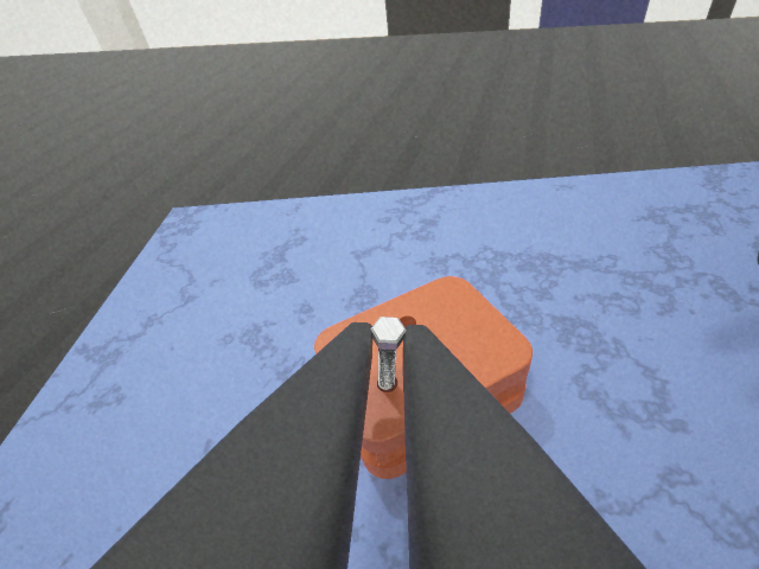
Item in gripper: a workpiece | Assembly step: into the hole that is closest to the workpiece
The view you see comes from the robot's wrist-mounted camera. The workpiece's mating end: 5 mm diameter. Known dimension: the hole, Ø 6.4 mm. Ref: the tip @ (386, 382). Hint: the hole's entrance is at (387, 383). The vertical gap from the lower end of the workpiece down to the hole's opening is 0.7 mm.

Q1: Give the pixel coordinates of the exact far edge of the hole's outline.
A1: (385, 374)
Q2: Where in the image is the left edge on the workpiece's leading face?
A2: (378, 383)
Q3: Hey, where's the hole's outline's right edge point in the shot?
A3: (397, 381)
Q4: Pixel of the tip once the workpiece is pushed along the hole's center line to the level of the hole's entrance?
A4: (386, 383)
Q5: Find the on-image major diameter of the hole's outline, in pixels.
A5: 21 px
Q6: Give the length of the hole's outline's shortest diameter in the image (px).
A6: 18 px
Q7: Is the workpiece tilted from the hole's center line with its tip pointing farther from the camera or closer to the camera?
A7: Farther
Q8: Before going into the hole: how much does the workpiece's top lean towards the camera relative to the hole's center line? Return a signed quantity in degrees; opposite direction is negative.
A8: +7
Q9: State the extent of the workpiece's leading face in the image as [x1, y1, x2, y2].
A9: [378, 375, 394, 389]
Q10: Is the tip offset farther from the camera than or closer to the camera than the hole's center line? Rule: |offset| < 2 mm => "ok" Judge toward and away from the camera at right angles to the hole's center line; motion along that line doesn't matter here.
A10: ok
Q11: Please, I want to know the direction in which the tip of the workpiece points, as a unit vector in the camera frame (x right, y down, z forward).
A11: [-0.01, 0.65, 0.76]
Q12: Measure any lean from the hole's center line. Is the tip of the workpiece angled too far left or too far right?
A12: Too far left
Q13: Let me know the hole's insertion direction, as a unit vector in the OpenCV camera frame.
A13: [0.12, 0.73, 0.68]
